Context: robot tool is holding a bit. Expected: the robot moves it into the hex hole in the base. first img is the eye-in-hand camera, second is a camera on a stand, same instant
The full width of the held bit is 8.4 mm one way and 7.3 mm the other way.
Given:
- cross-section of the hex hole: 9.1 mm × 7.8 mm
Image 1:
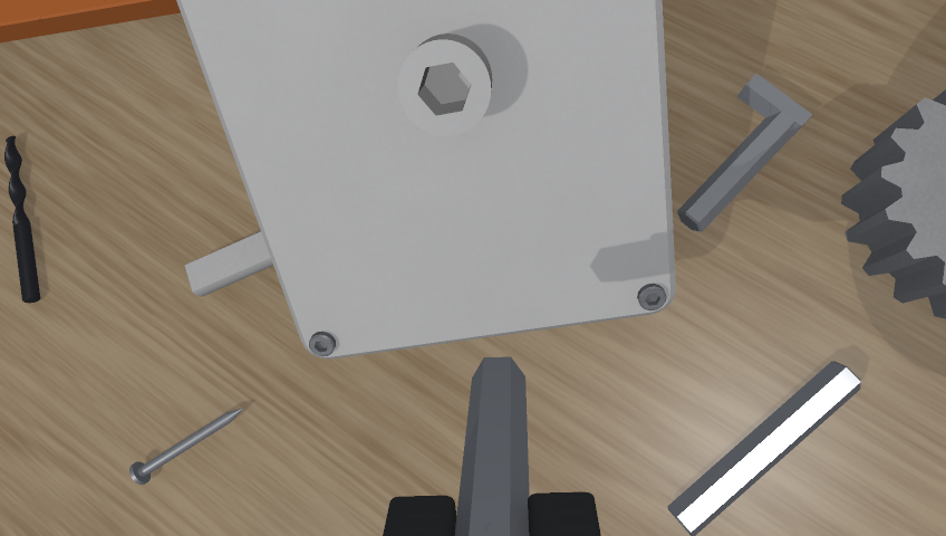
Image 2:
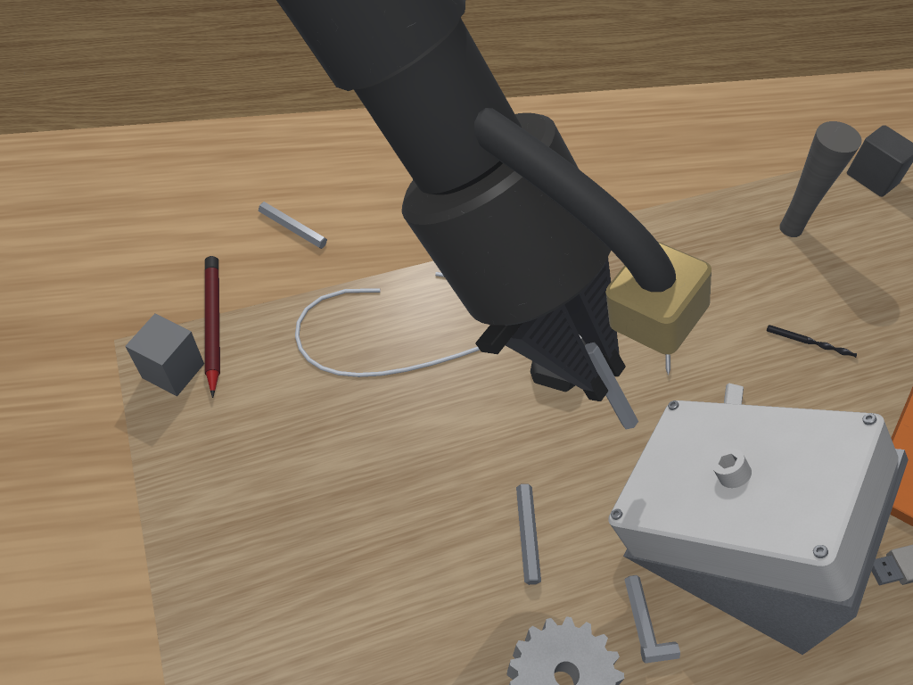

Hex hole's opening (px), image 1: (444, 89)
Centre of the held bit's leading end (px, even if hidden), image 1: (498, 375)
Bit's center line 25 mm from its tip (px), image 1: (494, 492)
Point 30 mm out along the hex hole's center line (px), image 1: (423, 132)
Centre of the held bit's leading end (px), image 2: (630, 423)
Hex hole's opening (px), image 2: (727, 461)
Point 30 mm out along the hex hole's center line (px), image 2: (704, 418)
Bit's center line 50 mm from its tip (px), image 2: (590, 350)
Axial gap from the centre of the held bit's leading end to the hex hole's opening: 24 mm
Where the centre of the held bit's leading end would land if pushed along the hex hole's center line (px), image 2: (650, 455)
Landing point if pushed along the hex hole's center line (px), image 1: (499, 301)
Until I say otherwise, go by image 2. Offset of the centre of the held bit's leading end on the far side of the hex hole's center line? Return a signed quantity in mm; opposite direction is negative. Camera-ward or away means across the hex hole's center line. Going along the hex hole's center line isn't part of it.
27
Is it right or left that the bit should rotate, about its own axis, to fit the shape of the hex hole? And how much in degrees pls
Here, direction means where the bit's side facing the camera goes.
Right, 7°
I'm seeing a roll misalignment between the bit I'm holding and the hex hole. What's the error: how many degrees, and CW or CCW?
7° CW
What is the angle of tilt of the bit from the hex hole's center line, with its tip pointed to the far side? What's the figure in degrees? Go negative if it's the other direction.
1
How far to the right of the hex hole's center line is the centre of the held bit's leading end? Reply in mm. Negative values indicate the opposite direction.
-30
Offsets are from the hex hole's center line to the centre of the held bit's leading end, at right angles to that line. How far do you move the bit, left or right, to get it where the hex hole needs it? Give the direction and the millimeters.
30 mm right
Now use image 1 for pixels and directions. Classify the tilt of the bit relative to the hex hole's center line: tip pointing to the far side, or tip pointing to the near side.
Far side
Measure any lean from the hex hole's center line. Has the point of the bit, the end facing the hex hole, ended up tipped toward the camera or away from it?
Away from it
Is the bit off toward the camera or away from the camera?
away from the camera
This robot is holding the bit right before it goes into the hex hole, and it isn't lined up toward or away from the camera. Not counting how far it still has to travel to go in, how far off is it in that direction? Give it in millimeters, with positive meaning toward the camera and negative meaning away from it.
-38 mm
